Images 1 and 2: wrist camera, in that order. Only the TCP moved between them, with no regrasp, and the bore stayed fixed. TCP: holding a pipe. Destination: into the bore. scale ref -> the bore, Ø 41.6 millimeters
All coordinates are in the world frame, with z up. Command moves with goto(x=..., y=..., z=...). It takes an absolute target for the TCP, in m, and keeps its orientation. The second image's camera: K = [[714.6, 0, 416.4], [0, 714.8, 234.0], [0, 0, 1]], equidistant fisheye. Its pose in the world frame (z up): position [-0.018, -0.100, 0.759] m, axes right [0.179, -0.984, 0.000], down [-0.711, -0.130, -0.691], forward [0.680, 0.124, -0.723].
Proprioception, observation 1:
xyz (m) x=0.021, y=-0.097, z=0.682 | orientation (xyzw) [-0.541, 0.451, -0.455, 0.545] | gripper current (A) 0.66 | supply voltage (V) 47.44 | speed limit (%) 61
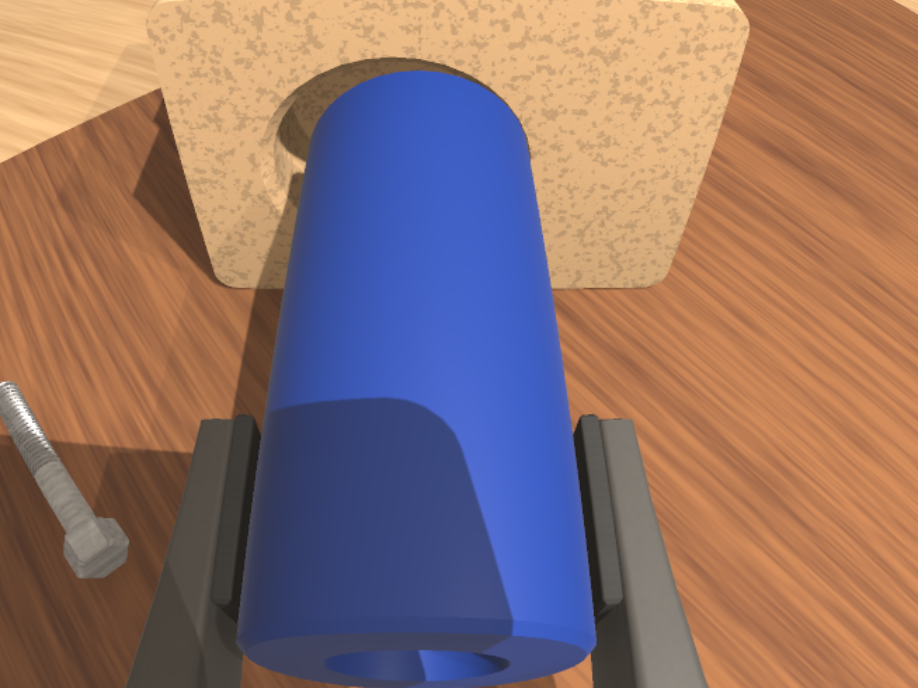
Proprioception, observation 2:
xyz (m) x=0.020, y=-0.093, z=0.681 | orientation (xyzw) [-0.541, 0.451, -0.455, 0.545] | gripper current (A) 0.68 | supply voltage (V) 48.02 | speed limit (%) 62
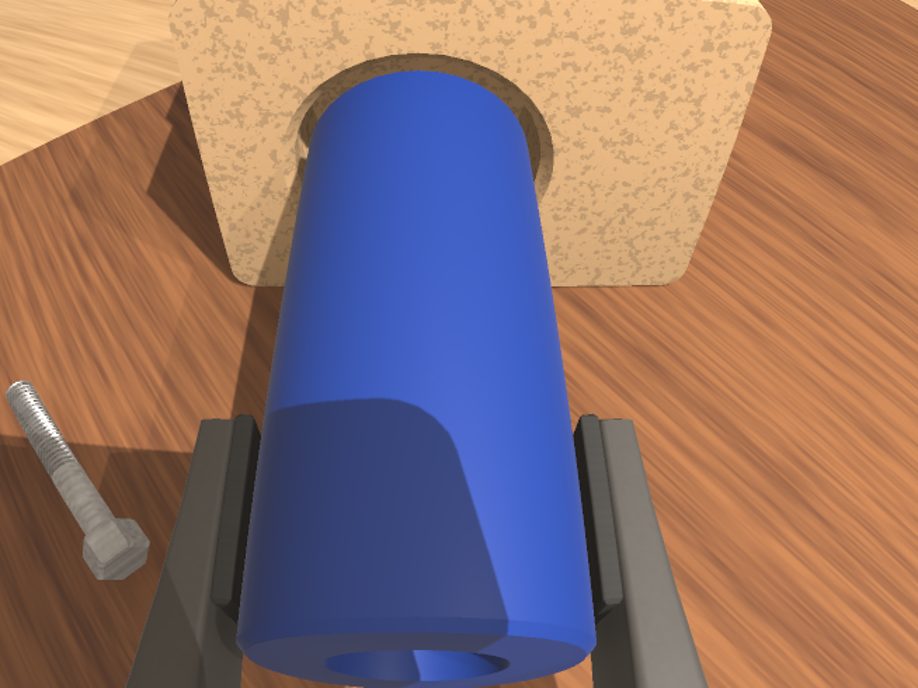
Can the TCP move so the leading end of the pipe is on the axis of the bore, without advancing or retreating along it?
goto(x=0.020, y=-0.093, z=0.679)

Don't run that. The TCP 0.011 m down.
goto(x=0.020, y=-0.093, z=0.670)
